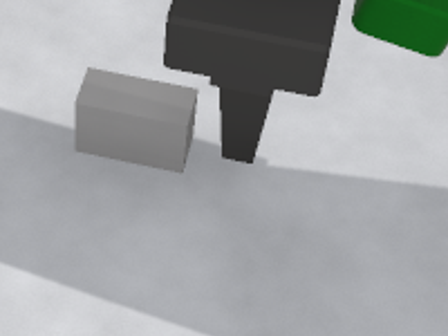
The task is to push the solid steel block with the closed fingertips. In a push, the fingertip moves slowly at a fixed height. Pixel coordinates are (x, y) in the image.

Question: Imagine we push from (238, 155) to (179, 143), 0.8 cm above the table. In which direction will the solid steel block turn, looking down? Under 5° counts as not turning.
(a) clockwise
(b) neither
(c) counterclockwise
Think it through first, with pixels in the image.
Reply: In the image, it goes mostly left.
The center of mass is at (135, 120). Projected to the push's height, it's at (134, 133).
The push's line passes through the center of mass.
Pushing left, through the center of mass, slides it with almost no turn.
Answer: b
